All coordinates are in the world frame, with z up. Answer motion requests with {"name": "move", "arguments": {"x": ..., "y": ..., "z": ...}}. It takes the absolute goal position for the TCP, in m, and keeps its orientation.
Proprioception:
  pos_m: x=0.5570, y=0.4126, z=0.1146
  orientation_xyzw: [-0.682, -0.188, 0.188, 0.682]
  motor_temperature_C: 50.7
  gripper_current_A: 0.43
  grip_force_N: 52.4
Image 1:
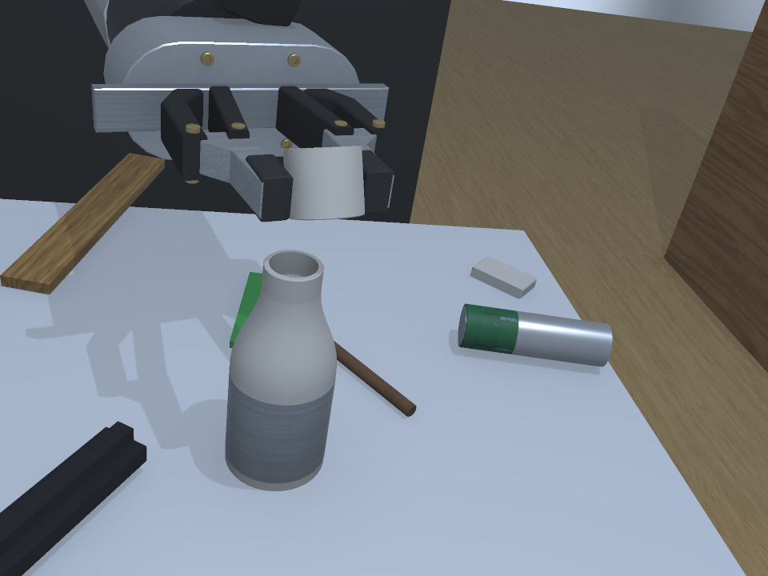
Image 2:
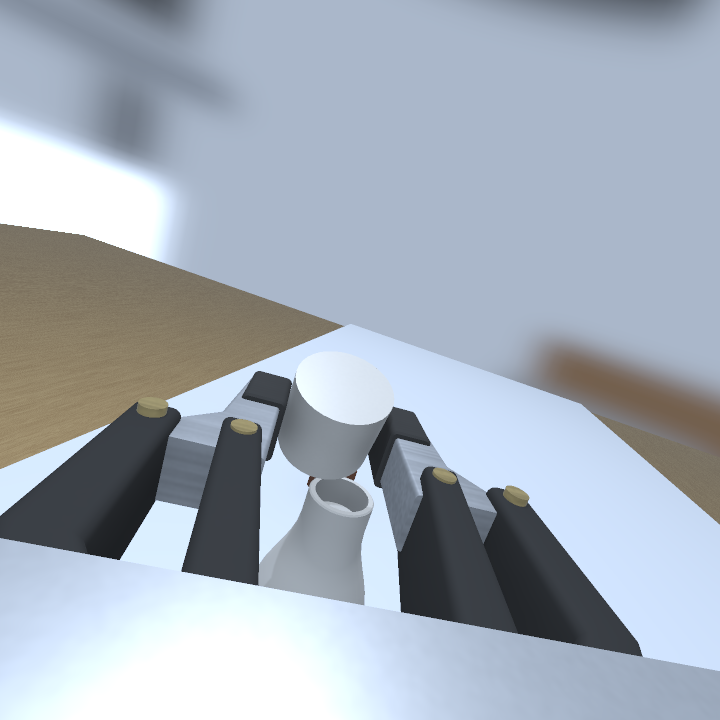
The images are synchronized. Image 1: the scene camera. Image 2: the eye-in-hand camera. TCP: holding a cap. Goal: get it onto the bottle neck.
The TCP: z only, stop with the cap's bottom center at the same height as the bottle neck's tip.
{"name": "move", "arguments": {"x": 0.5570, "y": 0.4126, "z": 0.0990}}
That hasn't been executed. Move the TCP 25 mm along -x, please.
{"name": "move", "arguments": {"x": 0.5320, "y": 0.4126, "z": 0.1146}}
